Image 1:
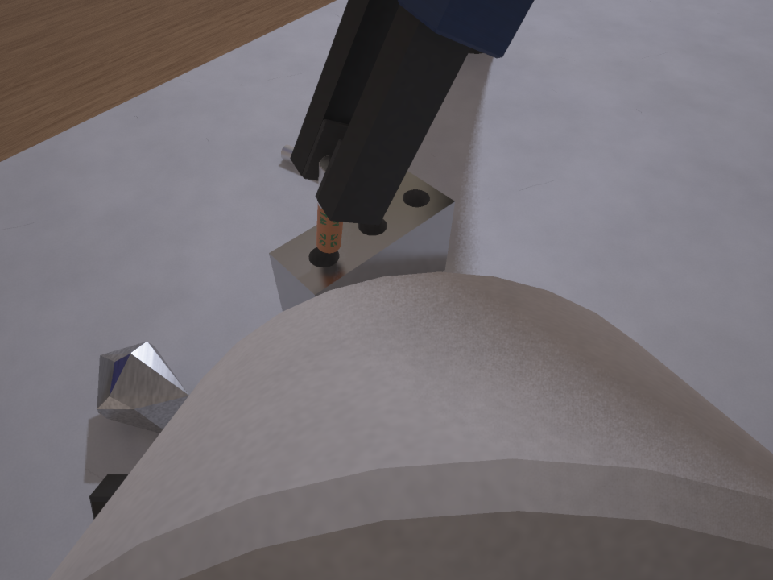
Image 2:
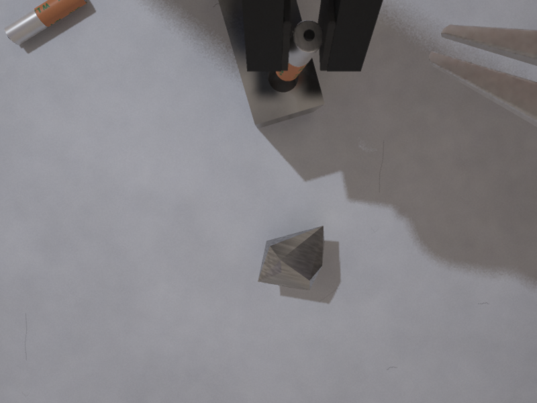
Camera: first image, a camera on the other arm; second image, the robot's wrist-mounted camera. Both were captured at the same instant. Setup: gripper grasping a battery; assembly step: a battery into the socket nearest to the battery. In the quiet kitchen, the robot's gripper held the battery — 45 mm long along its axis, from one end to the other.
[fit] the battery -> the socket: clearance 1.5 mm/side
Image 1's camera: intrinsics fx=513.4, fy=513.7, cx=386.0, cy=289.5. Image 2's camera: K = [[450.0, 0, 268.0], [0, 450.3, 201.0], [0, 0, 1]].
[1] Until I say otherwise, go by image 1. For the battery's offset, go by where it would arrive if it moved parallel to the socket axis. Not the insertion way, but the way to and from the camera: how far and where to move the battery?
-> 0.7 mm farther from the camera

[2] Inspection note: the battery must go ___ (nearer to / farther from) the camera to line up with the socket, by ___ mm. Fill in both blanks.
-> Farther from, 0.7 mm

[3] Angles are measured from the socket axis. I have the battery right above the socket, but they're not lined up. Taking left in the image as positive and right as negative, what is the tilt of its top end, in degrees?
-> -6°

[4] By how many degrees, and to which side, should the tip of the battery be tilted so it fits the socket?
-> 6° to the right

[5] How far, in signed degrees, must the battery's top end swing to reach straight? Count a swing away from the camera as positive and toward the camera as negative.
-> +5°

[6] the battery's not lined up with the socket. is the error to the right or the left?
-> to the right
